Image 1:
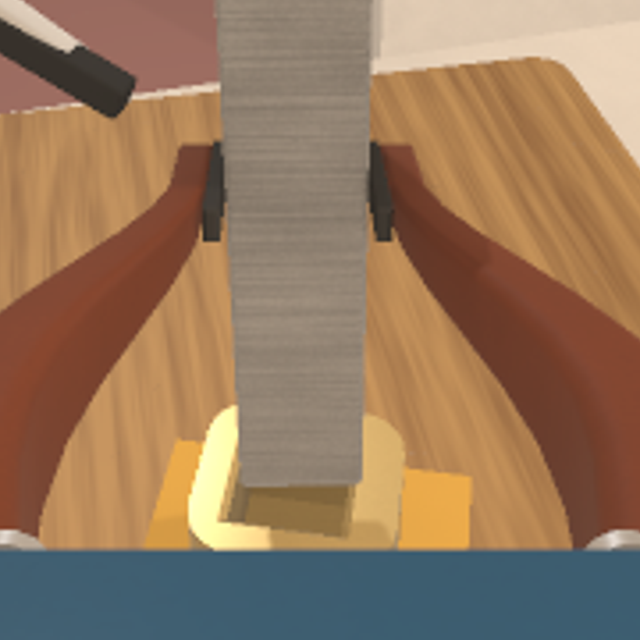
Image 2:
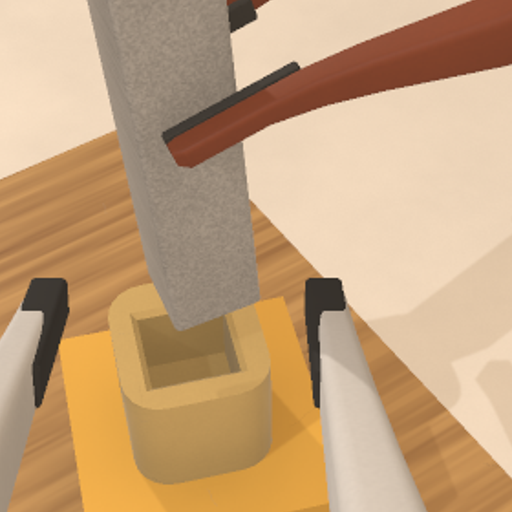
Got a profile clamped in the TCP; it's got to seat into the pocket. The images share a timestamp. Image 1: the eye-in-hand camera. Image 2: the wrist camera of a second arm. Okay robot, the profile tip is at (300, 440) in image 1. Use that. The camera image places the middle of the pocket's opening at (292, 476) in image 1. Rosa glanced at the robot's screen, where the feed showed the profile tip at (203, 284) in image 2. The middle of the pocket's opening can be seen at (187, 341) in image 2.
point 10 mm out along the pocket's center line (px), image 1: (292, 439)
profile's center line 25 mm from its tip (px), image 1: (298, 326)
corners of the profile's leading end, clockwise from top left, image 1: (243, 398), (356, 397), (362, 485), (239, 486)
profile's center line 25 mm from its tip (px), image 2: (190, 207)
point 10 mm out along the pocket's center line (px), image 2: (184, 313)
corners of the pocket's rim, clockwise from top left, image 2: (136, 316), (221, 300), (240, 367), (151, 385)
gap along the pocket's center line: 16.1 mm
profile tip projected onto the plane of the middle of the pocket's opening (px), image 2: (207, 329)
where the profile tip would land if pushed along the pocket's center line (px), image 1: (300, 501)
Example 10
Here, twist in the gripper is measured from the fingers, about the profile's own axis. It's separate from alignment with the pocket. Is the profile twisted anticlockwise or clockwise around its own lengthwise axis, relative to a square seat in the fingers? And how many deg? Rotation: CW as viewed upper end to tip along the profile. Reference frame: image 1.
0 degrees
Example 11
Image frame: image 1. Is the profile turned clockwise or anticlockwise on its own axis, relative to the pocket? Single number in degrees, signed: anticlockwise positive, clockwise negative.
+9
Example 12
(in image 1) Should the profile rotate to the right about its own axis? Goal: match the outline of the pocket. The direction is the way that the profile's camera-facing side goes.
no
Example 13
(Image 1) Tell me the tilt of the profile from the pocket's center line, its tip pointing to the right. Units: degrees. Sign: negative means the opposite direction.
0
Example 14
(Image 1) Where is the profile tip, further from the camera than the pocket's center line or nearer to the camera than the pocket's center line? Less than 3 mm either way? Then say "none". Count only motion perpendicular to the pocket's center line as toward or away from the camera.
nearer
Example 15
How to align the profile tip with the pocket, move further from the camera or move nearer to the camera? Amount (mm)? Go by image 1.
5.3 mm further
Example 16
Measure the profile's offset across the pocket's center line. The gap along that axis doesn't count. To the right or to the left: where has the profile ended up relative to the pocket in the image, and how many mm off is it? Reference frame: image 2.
To the right, 4.7 mm
